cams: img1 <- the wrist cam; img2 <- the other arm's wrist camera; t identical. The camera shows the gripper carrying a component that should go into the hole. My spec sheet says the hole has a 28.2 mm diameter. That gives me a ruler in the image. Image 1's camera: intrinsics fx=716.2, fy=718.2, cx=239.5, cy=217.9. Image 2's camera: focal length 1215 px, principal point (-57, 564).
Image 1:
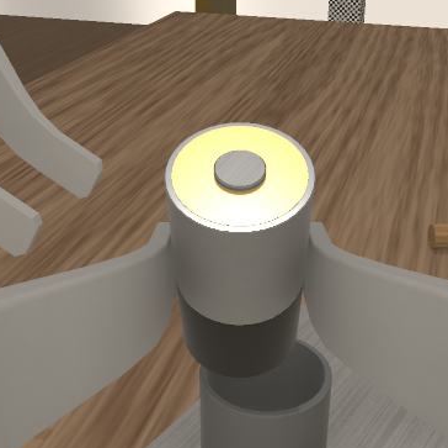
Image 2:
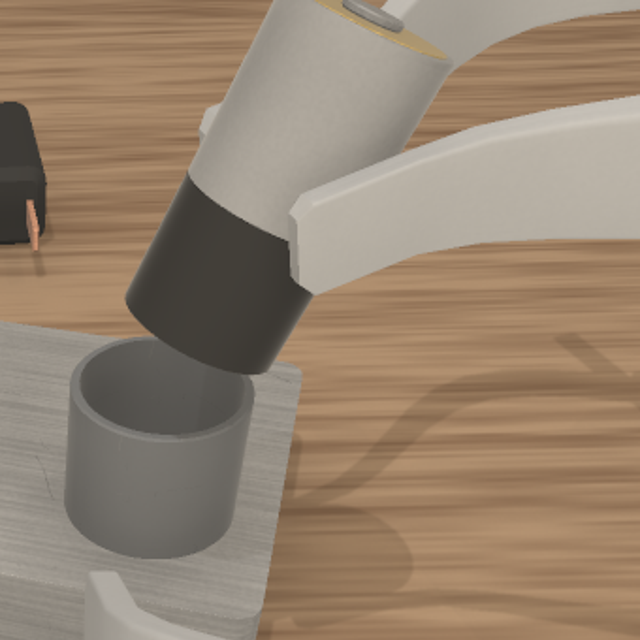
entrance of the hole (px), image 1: (265, 370)
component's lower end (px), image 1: (239, 326)
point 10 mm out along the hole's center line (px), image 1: (266, 335)
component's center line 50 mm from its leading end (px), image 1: (239, 172)
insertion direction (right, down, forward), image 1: [-0.01, 0.89, 0.45]
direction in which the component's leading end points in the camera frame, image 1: [0.00, 0.64, 0.77]
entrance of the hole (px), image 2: (161, 384)
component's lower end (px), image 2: (197, 330)
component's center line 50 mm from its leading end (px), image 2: (370, 19)
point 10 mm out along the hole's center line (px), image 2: (167, 334)
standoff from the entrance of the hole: 14.0 mm
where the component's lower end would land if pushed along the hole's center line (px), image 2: (187, 402)
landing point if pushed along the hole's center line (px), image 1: (239, 375)

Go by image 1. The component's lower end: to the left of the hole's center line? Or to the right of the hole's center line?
left

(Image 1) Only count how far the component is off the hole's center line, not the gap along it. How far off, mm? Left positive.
6.1 mm

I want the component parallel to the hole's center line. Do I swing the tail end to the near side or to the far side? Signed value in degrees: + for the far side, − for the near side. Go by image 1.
24

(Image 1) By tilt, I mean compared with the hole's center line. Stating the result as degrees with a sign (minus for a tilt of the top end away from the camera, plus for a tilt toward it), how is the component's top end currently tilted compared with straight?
+24°

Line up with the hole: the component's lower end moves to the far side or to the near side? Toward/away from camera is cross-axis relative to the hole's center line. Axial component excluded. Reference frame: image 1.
far side

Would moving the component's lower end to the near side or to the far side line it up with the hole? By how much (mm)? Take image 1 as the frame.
far side, 2.1 mm

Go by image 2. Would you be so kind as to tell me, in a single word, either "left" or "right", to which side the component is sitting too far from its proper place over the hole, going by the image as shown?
right

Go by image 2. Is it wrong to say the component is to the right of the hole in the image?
No
